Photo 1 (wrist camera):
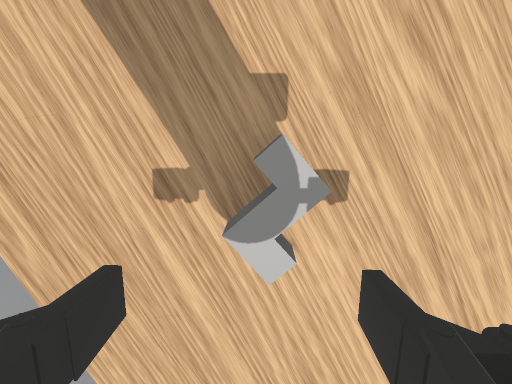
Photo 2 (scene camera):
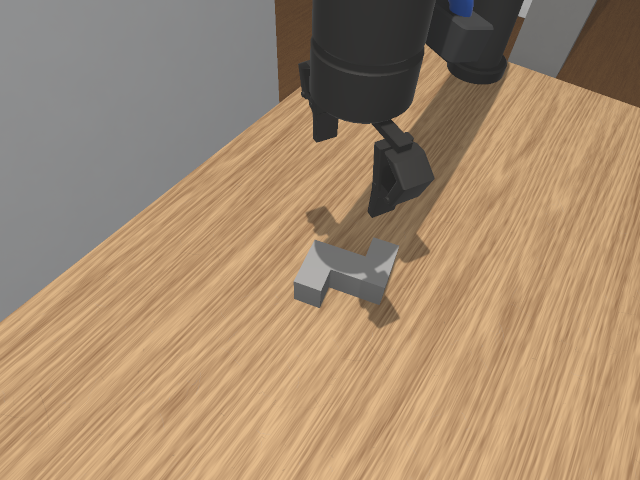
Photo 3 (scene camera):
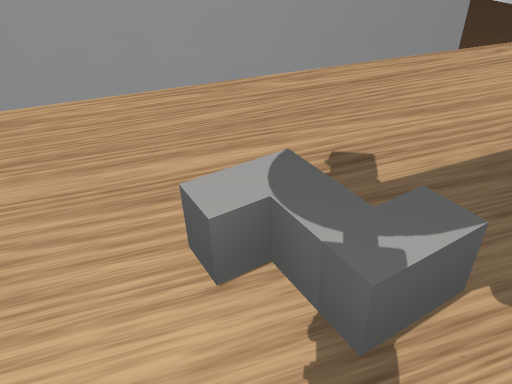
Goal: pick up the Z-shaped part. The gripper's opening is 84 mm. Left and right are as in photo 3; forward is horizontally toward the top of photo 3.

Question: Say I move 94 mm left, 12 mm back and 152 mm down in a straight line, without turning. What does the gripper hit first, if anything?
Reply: The table
